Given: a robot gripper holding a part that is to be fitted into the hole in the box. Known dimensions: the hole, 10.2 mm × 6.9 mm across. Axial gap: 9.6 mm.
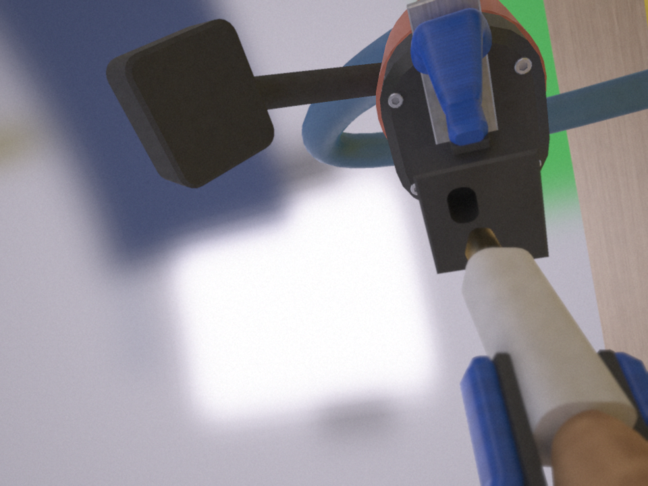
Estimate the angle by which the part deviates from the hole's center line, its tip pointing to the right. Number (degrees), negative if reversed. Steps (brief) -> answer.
Tip at [478, 243]
50 mm back along its center line: [576, 428]
If it were straight, that would be at [513, 433]
The difference has a component of 63.2 px to the right
At about 7.38 px/mm, that's 63.2 / 7.38 = 8.6 mm
Its tail end leans asin(8.6 / 50) = 10° that way, so its tip points to the left
Answer: -10
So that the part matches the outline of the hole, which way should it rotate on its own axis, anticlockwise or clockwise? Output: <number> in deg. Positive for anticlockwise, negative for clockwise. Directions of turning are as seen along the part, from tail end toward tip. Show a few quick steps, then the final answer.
Across its tip, its midline runs from [467, 243] to [490, 243]
Matched to the hole, that would run from [467, 246] to [490, 240]
So it's rolled about 19° clockwise
Answer: 19
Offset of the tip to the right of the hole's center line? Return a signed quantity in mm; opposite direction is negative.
2.1
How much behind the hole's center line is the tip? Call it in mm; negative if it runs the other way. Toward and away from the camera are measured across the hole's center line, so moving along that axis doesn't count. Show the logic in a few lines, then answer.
Tip at [478, 243], hole at [462, 205]
Gap along the axis ≈ 9.6 mm
Pushed straight in, it lands at [474, 221]
Its miss has a component of 17.6 px away from the viewer
Scale that way ≈ 3.48 px/mm
Offset = 17.6 / 3.48 = 5.1 mm
Answer: 5.1
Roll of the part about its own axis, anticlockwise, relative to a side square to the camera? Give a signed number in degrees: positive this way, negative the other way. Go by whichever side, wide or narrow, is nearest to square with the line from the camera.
-32
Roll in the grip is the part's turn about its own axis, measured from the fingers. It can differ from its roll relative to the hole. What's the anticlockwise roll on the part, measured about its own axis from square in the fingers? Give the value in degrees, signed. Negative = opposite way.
-2
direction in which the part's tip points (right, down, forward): [-0.01, -0.54, 0.84]
